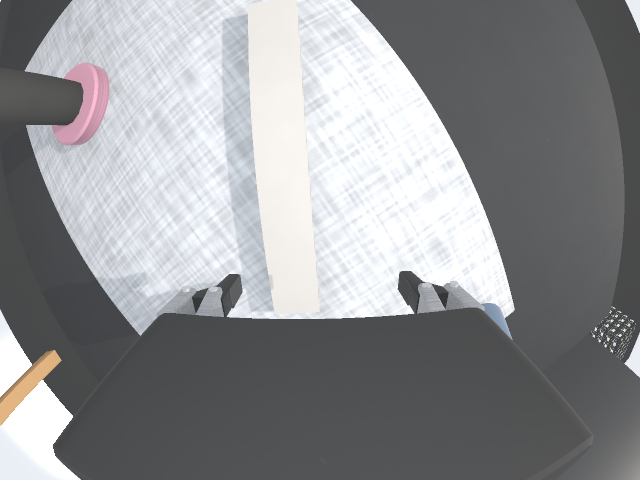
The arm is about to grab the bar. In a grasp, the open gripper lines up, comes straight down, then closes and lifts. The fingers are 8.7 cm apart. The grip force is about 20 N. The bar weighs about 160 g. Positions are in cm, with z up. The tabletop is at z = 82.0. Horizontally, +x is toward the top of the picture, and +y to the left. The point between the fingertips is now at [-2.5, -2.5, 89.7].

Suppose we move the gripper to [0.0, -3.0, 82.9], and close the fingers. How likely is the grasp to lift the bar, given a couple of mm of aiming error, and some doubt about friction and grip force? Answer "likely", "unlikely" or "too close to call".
unlikely
